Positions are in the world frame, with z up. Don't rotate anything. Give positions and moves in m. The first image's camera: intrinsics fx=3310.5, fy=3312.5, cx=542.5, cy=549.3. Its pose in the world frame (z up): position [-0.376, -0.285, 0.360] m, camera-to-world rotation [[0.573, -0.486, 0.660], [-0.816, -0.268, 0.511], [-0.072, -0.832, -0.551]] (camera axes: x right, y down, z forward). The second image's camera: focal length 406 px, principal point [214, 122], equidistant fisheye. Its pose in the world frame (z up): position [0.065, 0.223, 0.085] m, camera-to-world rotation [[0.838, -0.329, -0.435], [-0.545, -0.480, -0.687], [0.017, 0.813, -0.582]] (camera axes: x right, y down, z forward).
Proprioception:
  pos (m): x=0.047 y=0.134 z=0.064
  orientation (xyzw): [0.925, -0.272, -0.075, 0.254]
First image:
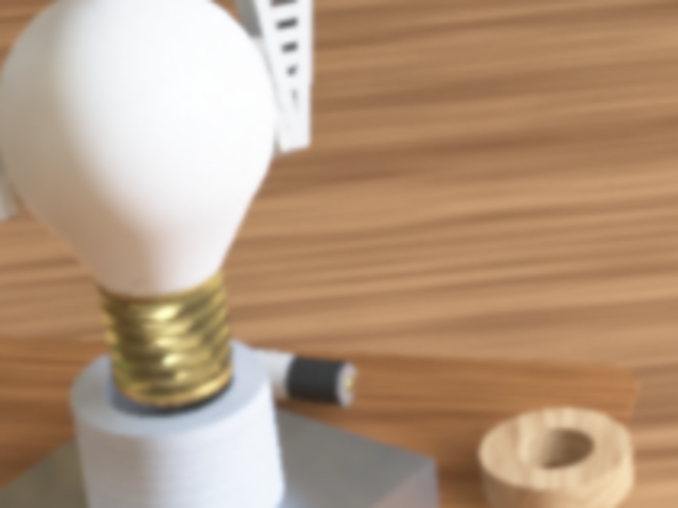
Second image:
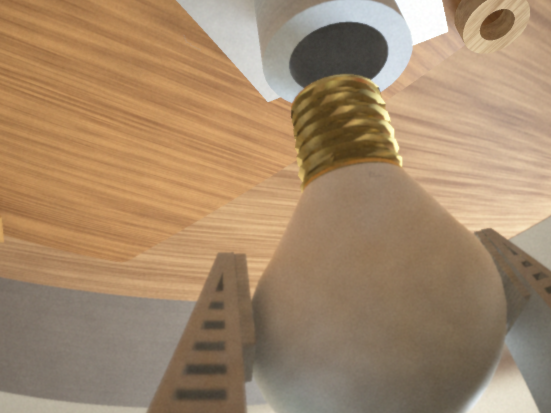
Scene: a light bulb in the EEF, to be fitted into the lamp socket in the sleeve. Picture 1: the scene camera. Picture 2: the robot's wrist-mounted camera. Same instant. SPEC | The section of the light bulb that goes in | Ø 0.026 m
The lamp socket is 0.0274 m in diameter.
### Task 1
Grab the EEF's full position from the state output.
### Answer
x=0.047 y=0.134 z=0.064
